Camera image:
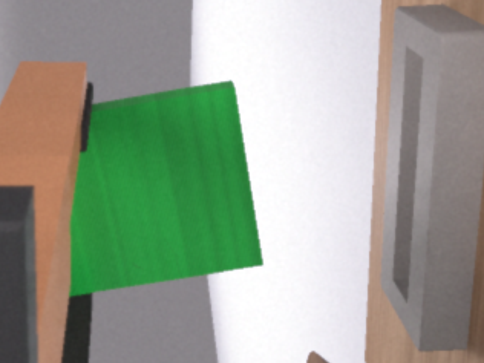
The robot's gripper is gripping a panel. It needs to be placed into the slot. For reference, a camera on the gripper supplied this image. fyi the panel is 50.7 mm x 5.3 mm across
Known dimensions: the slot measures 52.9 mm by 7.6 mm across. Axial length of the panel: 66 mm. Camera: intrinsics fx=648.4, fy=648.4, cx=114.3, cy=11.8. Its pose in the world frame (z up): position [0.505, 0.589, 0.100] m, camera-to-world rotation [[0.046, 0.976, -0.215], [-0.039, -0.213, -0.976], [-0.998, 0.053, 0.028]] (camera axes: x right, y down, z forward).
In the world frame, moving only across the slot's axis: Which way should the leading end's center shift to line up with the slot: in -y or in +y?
+y
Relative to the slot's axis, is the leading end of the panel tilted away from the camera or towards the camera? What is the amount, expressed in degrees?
4 degrees towards
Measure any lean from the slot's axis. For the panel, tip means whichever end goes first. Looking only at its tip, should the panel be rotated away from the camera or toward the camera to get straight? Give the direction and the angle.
Away from the camera, 4°
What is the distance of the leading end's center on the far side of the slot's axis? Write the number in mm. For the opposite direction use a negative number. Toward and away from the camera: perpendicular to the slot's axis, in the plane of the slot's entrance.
37
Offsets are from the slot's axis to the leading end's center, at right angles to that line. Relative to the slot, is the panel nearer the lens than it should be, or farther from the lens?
Farther
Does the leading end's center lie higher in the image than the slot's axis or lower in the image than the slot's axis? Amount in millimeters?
2 mm higher
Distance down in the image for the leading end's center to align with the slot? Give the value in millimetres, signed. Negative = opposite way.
2
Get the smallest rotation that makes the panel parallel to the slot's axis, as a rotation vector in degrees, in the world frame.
[-4, -7, 0]
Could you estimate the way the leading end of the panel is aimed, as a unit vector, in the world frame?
[-0.12, 0.07, -0.99]
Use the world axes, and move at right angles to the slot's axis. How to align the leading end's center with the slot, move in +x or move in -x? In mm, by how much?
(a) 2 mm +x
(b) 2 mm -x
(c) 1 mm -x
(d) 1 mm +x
d
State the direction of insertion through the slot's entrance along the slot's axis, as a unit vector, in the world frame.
[0.00, 0.00, -1.00]
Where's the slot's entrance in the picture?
[406, 177]
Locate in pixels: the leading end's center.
[248, 174]
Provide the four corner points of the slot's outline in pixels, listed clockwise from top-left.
[406, 45], [423, 58], [407, 304], [392, 279]
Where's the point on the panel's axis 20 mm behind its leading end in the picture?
[171, 187]
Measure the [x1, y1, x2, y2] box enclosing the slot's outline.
[392, 45, 423, 304]
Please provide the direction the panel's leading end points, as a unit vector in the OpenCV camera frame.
[0.98, -0.18, -0.07]
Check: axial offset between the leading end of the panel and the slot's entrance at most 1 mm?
No
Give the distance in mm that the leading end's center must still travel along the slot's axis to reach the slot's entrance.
25 mm
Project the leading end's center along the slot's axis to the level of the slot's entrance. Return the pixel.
[348, 169]
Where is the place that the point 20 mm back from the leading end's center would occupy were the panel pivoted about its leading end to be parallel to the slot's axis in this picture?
[170, 178]
